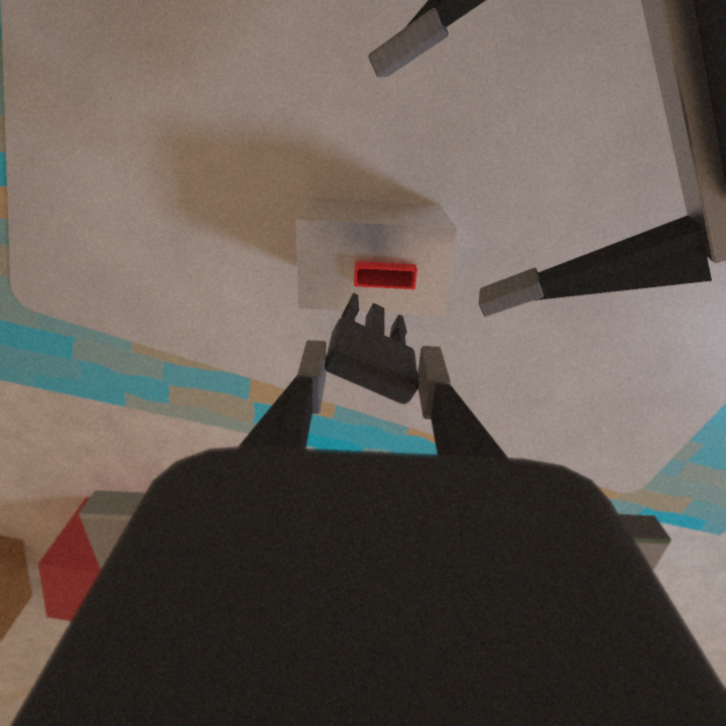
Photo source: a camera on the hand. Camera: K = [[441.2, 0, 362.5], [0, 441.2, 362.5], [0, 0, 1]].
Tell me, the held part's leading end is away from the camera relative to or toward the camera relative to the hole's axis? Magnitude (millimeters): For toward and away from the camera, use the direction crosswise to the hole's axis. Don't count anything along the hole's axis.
away, 1.8 mm
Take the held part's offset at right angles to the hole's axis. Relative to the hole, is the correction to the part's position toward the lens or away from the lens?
Toward the lens
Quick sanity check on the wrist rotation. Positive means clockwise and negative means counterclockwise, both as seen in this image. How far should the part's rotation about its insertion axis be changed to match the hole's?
-23°
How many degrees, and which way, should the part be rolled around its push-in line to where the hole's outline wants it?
23° counterclockwise.
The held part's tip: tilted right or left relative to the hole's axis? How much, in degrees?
right, 2°
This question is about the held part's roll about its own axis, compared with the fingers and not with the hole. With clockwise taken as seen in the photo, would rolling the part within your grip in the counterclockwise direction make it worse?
No
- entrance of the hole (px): x=385, y=278
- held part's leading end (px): x=375, y=311
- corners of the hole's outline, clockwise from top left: x=357, y=268, x=414, y=271, x=412, y=287, x=356, y=284
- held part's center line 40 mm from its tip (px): x=372, y=362
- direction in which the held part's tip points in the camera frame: [0.04, -0.50, 0.86]
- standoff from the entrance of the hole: 33.1 mm
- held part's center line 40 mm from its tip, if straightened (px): x=376, y=362
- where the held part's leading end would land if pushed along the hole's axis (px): x=374, y=282
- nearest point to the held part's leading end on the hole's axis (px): x=388, y=306
